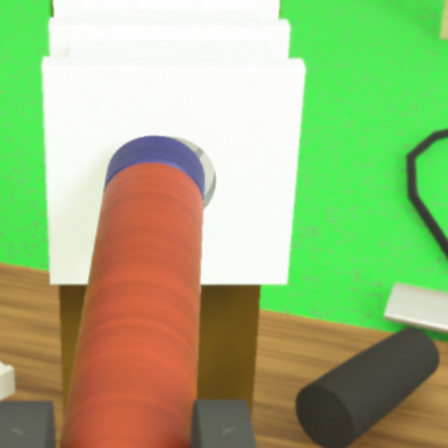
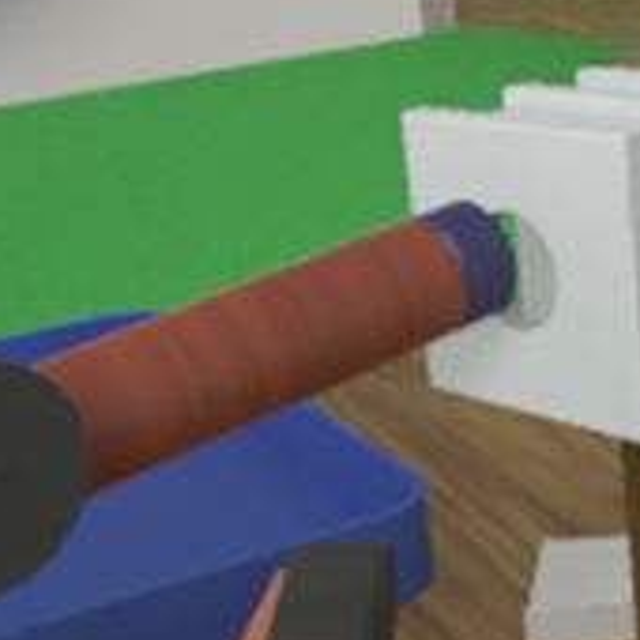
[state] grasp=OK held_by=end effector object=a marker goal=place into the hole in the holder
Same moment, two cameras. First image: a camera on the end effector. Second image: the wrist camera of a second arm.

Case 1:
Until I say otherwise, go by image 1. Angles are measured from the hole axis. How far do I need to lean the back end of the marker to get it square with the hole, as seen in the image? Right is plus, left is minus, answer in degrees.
5°

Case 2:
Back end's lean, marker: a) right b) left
b

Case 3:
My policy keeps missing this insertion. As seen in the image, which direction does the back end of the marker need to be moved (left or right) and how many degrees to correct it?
Right, 5 degrees

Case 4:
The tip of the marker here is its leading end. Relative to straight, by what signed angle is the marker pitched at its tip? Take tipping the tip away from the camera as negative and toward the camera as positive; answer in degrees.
+5°

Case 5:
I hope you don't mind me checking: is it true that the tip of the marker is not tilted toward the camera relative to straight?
No

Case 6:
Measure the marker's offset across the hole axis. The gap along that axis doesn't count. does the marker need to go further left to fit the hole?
no

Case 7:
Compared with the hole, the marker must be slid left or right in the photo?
Right

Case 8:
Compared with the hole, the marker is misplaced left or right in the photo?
Left

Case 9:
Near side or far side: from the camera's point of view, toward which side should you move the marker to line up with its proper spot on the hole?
Far side
